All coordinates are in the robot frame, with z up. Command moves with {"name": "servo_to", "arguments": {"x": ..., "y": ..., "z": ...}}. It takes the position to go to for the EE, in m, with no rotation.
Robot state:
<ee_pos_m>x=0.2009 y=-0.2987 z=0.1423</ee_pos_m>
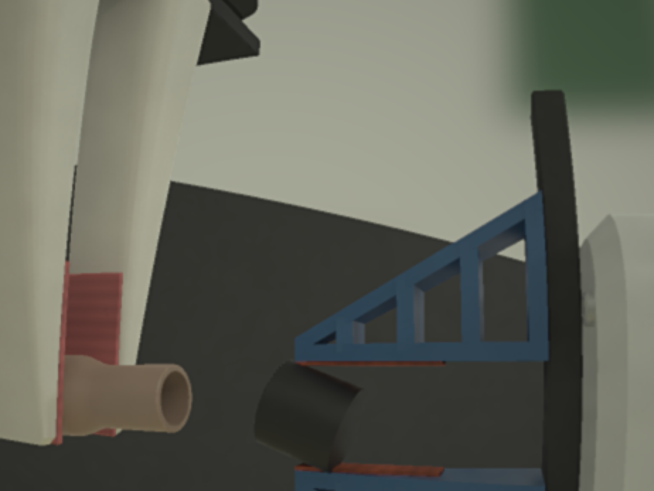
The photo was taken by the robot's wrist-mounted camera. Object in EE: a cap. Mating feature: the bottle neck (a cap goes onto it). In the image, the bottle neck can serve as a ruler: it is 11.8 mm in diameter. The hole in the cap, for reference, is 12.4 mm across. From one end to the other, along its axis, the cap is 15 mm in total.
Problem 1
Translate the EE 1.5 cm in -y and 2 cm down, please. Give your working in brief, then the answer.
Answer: Now at x=0.2009 y=-0.2987 z=0.1423
Move by x=0.0000 y=-0.0150 z=-0.0200
x: 0.2009 + 0.0000 = 0.2009
y: -0.2987 - 0.0150 = -0.3137
z: 0.1423 - 0.0200 = 0.1223
Answer: {"name": "servo_to", "arguments": {"x": 0.2009, "y": -0.3137, "z": 0.1223}}
